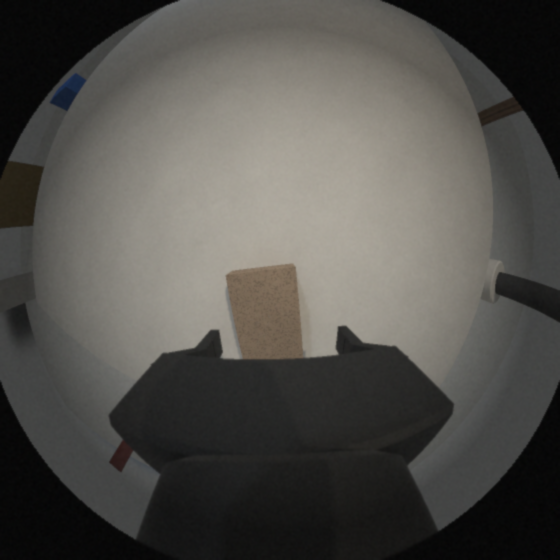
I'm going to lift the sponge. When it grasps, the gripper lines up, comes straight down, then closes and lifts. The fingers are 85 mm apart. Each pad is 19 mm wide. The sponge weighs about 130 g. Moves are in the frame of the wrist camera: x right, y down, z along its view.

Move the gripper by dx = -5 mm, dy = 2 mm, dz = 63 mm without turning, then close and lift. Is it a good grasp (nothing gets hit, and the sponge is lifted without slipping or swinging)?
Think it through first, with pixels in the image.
Open fingertips: [234, 324] and [314, 322]
Their height above the table: 10 mm
Way in: clear.
The fingers overlap it by 17 mm from their tips.
Width at the pads: 65 mm
Once gripped, the pads press on it about 5° from head-on.
Weight: about 130 g
Center of mass: [267, 316], 10 mm horizontally from the middle of where it's gripped
The pads can hold that.
Answer: Yes.
